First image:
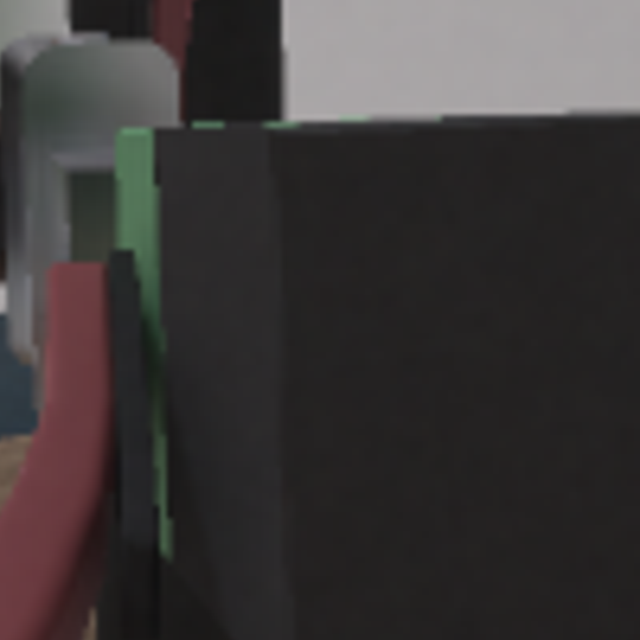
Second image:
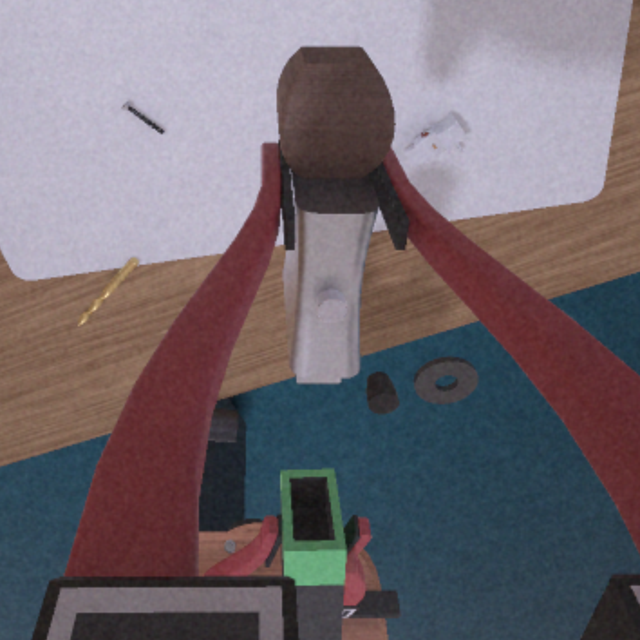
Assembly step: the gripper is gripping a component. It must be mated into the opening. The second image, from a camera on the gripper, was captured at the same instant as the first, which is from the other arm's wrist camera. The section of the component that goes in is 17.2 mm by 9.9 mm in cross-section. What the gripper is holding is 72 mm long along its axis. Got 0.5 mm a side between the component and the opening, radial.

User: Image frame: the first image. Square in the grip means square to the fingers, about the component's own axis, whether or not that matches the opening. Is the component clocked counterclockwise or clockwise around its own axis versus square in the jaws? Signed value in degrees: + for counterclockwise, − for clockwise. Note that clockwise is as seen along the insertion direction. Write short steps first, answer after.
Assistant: Across its tip, its midline runs from (70, 265) to (177, 259)
Square in the fingers, that would run from (70, 265) to (177, 259)
So it's rolled about 0°
Final answer: 0
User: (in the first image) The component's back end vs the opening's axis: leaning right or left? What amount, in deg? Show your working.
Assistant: Tip at (124, 262)
50 mm back along its center line: (67, 203)
If it were straight, that would be at (56, 232)
The difference has a component of 10.9 px right
At about 8.89 px/mm, that's 10.9 / 8.89 = 1.2 mm
Its back end leans asin(1.2 / 50) = 1° that way, so its tip points left
Final answer: right, 1°
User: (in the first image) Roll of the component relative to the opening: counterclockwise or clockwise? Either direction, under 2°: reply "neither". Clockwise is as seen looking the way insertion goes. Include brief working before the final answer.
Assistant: Across its tip, its midline runs from (70, 265) to (177, 259)
Matched to the opening, that would run from (70, 265) to (177, 259)
So it's rolled about 0°
Final answer: neither
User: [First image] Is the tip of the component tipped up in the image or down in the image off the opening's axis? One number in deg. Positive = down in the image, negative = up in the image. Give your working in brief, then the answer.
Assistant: Tip at (124, 262)
50 mm back along its center line: (67, 203)
If it were straight, that would be at (56, 232)
The difference has a component of 29.9 px up in the image
At about 8.96 px/mm, that's 29.9 / 8.96 = 3.3 mm
Its back end leans asin(3.3 / 50) = 4° that way, so its tip points down in the image
Final answer: 4
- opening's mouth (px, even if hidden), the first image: (251, 315)
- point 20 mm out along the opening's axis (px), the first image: (190, 289)
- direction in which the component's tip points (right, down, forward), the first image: [0.10, 0.16, -0.98]
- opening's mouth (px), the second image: (311, 507)
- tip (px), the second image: (314, 355)
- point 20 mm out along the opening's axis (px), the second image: (312, 453)
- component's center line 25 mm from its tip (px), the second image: (320, 269)
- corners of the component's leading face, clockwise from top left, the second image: (292, 331), (330, 331), (339, 383), (297, 383)
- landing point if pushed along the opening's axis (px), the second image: (311, 506)
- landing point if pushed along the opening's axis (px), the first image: (253, 318)
